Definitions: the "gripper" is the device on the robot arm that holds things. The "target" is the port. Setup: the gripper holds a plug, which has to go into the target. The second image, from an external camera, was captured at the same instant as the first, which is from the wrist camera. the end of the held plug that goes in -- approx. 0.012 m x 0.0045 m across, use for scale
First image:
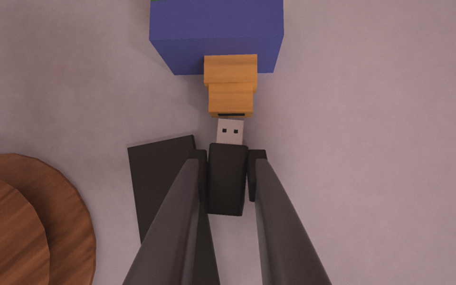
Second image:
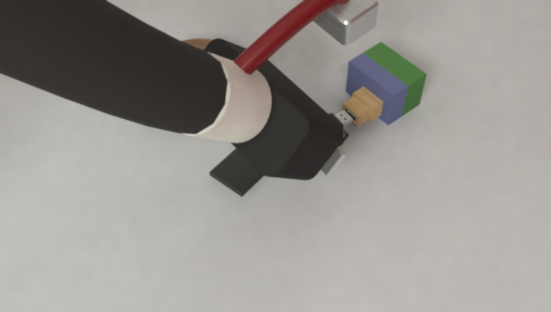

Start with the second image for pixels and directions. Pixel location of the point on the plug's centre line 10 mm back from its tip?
(339, 120)
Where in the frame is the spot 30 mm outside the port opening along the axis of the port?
(324, 131)
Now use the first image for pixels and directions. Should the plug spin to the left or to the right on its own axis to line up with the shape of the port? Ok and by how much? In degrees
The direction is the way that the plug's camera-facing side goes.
4° left
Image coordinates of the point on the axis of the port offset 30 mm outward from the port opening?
(231, 178)
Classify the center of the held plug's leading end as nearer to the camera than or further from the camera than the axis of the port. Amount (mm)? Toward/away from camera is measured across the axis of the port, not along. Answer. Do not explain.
0 mm
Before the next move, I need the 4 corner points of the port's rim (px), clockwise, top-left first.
(217, 113), (244, 113), (244, 115), (218, 116)
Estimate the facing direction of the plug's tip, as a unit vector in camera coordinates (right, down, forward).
[0.08, -0.99, 0.13]
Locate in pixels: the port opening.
(231, 114)
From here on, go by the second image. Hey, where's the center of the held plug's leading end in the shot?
(348, 115)
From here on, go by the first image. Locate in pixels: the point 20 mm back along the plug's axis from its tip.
(227, 162)
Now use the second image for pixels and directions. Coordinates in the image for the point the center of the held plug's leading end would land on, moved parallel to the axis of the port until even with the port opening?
(350, 114)
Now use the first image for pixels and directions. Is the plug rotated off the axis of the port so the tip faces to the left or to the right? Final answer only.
Right
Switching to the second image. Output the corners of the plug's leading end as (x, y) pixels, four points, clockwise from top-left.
(344, 109), (353, 118), (352, 122), (343, 113)
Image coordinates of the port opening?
(350, 114)
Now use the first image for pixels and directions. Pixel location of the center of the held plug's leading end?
(231, 120)
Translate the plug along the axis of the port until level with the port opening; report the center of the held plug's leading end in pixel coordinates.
(231, 114)
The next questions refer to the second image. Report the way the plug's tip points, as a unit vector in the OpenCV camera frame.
[0.82, -0.44, 0.37]
